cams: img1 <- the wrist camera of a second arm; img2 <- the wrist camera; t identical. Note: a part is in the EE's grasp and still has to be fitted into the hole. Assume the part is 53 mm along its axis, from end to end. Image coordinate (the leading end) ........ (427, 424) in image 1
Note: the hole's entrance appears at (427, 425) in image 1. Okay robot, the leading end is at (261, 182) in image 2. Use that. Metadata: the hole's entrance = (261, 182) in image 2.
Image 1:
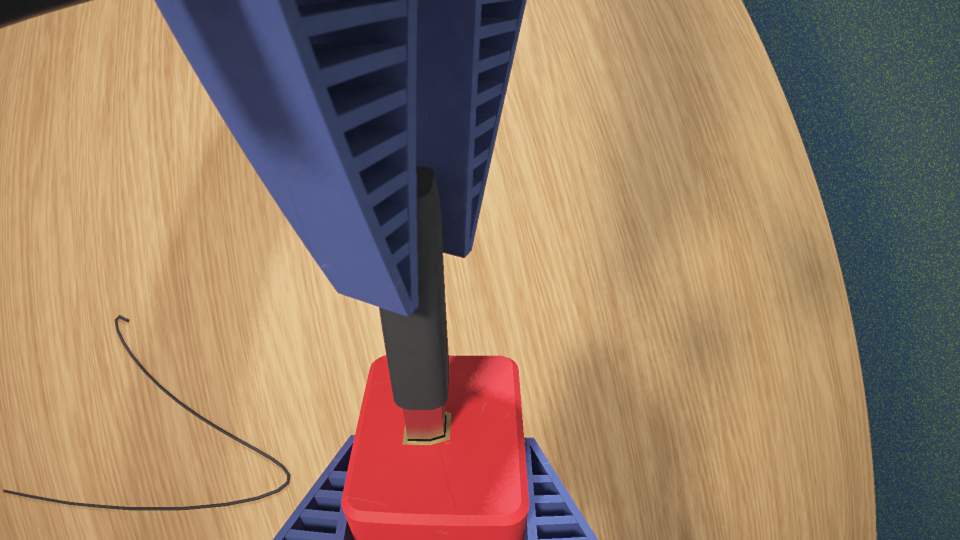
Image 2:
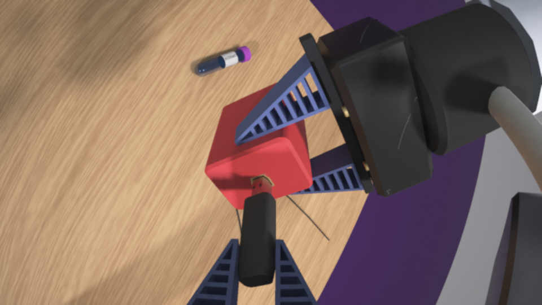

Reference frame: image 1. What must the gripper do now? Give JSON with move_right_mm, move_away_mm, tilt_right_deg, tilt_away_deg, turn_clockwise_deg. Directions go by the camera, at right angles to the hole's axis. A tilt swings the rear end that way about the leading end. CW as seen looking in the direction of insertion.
{"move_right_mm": 0.1, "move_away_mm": -0.1, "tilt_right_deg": 0, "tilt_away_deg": 0, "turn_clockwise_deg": 0}
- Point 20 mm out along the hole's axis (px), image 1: (420, 355)
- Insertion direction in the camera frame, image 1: [0.00, 0.84, 0.55]
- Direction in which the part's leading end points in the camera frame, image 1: [0.01, 0.84, 0.55]
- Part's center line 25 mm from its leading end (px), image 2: (259, 222)
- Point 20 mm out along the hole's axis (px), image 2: (259, 213)
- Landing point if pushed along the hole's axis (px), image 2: (261, 182)
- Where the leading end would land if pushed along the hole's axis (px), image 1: (427, 425)
